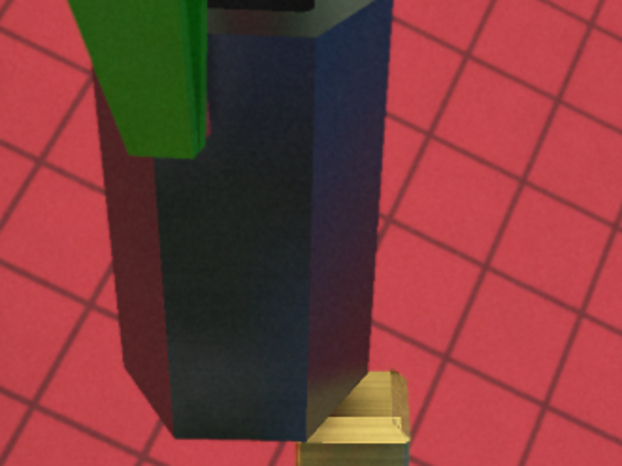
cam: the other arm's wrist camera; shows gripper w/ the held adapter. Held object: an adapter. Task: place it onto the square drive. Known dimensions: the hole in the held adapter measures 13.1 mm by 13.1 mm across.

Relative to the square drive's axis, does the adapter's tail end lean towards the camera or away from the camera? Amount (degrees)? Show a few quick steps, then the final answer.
If it were straight, the adapter would be seen about 55° from end-on
It's seen about 51° from end-on
Its tail end leans 55 - 51 = 4° towards the camera, so its leading end points away from the camera
So: towards, 4°
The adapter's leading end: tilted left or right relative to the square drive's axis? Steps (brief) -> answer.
Leading end at [246, 371]
30 mm back along its center line: [241, 121]
If it were straight, that would be at [230, 113]
The difference has a component of 12.3 px right
At about 10.62 px/mm, that's 12.3 / 10.62 = 1.2 mm
Its tail end leans asin(1.2 / 30) = 2° that way, so its leading end points left
So: left
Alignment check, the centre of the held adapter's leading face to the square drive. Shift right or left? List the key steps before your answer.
Leading end at [246, 371], square drive at [352, 393]
Gap along the axis ≈ 2.8 mm
Pushed straight on, it lands at [247, 392]
Its miss has a component of 104.8 px left
Scale that way ≈ 8.92 px/mm
Offset = 104.8 / 8.92 = 11.7 mm
So: right
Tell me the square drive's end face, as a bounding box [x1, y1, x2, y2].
[304, 366, 400, 422]
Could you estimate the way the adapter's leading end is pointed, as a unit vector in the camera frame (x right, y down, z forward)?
[-0.05, 0.77, 0.64]
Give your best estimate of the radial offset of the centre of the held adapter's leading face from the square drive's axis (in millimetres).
11.8 mm
